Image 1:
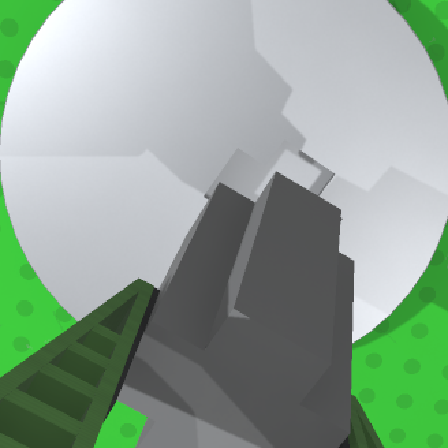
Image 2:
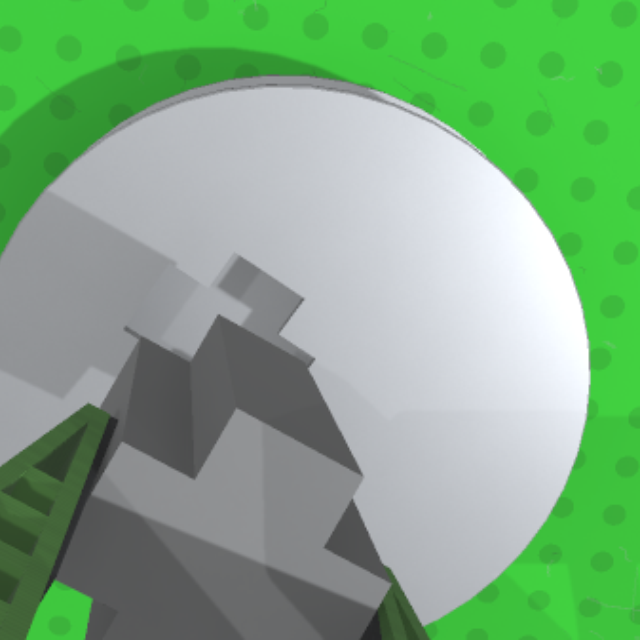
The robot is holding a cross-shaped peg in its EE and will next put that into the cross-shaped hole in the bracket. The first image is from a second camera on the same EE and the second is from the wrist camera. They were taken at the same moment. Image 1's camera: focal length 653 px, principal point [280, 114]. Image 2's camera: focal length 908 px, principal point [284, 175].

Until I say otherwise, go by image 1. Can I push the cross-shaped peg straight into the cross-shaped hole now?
No. Swing the cross-shaped peg's back end 6 degrees to the right and 9 degrees nearer to the camera, pivoting on its leading end. Turn it 4 degrees clockwise, as seen from its back end. Move the cross-shaped peg 1 mm to the right and 1 mm further from the camera. Then push it straight in.
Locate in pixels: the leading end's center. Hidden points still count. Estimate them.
[268, 248]
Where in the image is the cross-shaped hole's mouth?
[273, 207]
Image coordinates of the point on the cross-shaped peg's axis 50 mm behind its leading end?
[226, 410]
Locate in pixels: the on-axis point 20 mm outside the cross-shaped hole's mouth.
[271, 232]
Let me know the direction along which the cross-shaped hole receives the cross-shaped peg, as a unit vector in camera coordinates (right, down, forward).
[0.01, -0.17, 0.98]
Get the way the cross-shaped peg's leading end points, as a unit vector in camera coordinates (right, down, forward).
[0.12, -0.32, 0.94]
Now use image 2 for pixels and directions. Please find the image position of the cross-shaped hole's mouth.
[219, 344]
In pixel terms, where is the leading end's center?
[208, 429]
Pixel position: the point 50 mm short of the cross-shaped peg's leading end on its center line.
[221, 576]
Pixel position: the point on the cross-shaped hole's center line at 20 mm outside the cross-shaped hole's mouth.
[212, 387]
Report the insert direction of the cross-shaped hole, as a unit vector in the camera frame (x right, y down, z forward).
[0.00, -0.22, 0.98]
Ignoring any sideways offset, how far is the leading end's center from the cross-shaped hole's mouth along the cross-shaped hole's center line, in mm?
34 mm
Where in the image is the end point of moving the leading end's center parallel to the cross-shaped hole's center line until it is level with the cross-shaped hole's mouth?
[222, 349]
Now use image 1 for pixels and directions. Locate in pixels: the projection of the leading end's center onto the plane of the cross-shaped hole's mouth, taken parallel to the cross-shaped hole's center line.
[271, 203]
